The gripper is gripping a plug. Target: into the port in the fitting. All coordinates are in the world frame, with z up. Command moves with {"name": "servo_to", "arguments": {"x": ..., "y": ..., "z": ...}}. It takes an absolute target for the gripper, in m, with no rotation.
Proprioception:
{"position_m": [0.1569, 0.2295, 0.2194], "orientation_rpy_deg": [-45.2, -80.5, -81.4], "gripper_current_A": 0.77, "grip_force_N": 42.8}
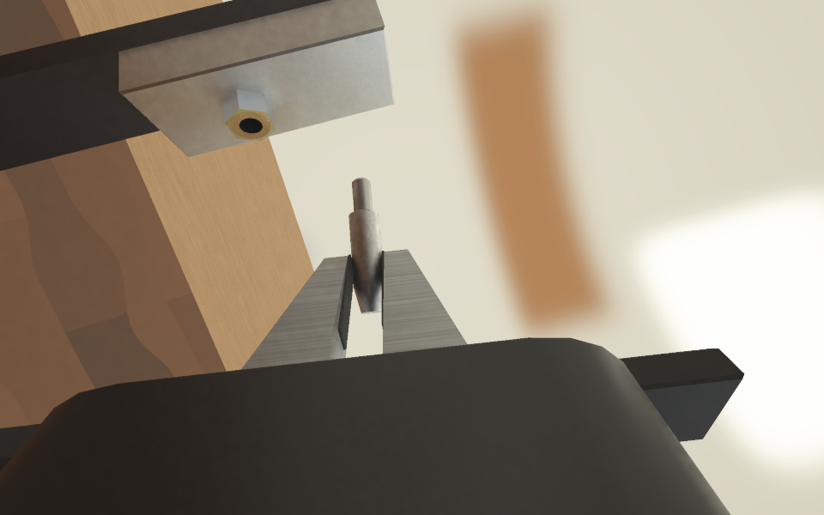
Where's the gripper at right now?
[0.1569, 0.2295, 0.2194]
